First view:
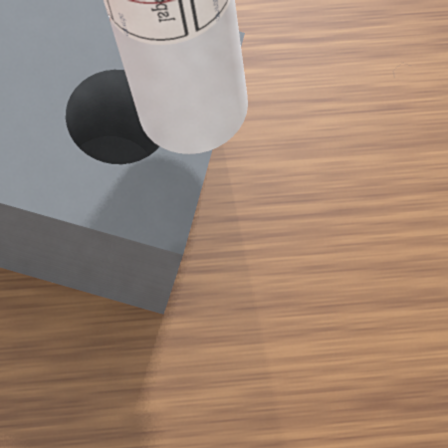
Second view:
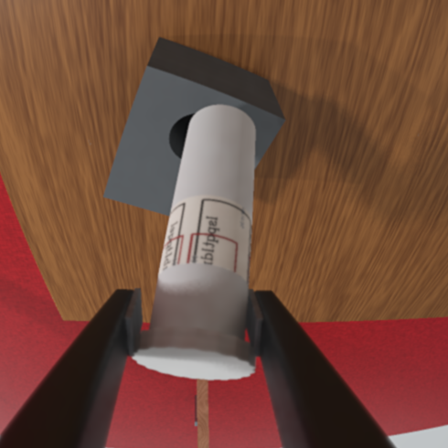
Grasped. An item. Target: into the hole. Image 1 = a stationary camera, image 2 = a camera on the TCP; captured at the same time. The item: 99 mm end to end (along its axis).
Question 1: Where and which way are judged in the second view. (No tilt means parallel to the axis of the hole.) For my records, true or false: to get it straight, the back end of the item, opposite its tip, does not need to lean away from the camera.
True
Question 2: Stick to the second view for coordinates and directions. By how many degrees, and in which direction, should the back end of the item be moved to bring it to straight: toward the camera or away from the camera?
12°, toward the camera
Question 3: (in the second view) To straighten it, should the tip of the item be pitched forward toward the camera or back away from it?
The tip should be pitched back away from the camera.
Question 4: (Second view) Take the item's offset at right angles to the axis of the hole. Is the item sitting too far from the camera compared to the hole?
No
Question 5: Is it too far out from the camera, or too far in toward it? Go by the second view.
Too far in toward the camera, 16.6 mm.
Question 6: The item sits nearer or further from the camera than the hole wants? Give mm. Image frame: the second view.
Nearer, 16.6 mm.
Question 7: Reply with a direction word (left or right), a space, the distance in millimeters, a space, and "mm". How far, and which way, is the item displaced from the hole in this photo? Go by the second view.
right 11.1 mm
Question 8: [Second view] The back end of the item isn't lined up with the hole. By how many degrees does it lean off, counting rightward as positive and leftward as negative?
-7°
